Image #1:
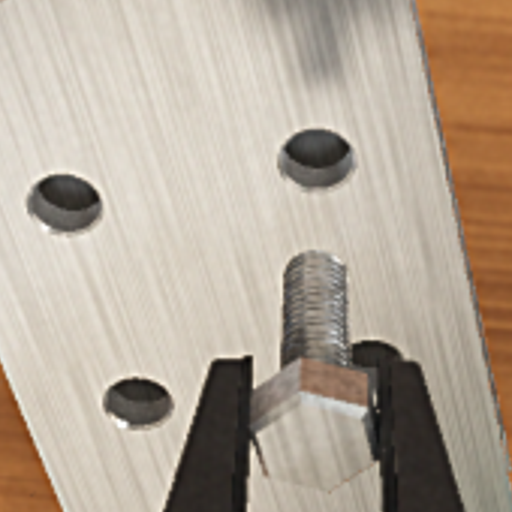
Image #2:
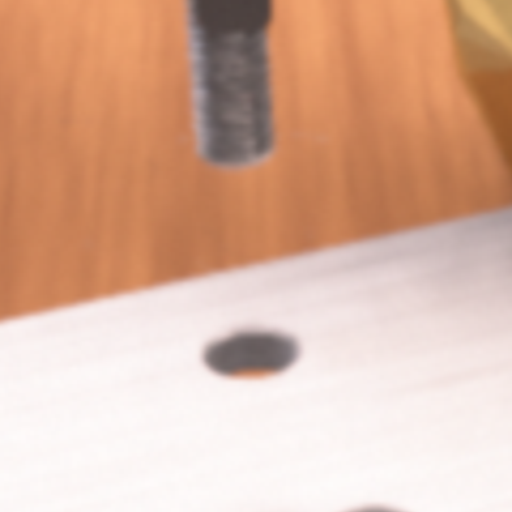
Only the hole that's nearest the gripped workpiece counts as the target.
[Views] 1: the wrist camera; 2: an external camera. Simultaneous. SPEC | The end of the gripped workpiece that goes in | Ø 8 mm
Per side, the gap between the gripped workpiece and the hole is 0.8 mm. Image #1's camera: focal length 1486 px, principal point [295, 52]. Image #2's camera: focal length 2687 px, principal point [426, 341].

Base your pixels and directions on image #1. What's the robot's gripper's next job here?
It's lined up and straight, so guide it straight in.

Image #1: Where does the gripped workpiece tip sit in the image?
[316, 274]

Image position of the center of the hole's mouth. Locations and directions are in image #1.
[316, 161]

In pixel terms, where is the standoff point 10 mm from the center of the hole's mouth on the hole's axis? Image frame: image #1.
[316, 206]

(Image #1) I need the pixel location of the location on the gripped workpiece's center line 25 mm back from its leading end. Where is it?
[315, 427]

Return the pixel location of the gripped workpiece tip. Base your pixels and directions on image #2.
[236, 150]

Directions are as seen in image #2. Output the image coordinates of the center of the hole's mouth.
[251, 352]

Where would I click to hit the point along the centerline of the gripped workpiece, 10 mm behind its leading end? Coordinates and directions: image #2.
[229, 58]

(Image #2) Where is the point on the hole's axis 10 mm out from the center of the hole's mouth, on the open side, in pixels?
[245, 268]

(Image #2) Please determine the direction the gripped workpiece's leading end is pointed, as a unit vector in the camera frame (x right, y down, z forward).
[0.03, 0.84, 0.54]

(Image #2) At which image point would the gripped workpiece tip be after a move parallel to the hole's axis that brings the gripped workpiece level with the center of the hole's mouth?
[251, 352]

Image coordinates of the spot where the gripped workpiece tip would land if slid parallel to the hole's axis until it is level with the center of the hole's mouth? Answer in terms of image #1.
[316, 161]

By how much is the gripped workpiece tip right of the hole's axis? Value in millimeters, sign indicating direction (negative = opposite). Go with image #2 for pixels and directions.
0
